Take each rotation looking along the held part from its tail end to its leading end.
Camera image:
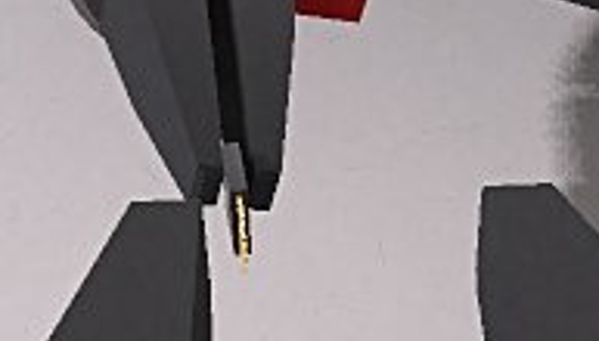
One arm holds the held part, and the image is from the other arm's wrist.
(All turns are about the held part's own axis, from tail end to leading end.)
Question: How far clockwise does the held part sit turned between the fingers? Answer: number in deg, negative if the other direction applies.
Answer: 15
